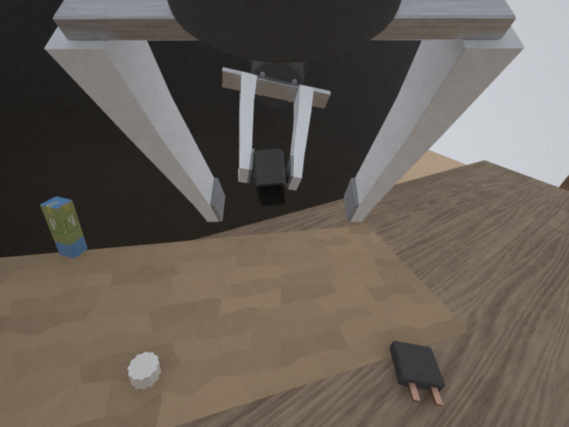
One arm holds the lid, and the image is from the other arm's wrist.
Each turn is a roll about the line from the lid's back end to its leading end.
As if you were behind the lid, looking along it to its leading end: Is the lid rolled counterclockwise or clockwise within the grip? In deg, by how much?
clockwise, 16 degrees
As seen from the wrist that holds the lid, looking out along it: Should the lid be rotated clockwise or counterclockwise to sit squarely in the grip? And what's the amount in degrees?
counterclockwise, 16 degrees
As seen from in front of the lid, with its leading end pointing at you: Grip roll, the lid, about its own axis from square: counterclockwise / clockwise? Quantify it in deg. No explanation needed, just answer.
counterclockwise, 16 degrees
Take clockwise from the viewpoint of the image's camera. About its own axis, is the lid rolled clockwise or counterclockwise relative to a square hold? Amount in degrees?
counterclockwise, 16 degrees
